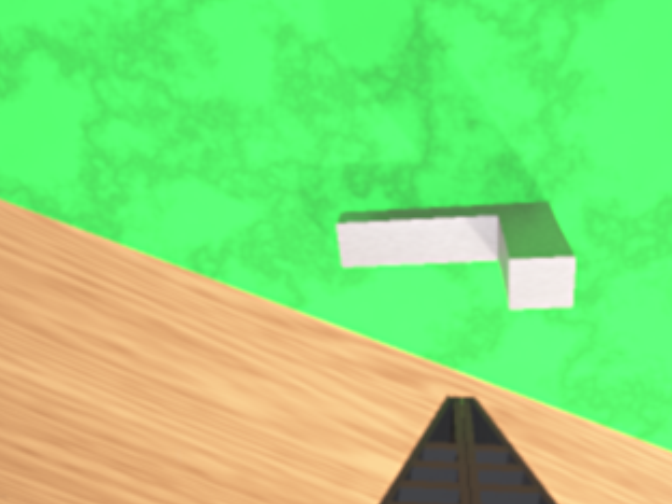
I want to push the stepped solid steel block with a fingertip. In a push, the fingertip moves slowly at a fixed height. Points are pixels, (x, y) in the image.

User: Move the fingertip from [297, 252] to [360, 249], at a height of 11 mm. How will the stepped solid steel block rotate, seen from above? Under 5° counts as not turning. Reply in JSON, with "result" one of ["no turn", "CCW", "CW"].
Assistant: {"result": "no turn"}
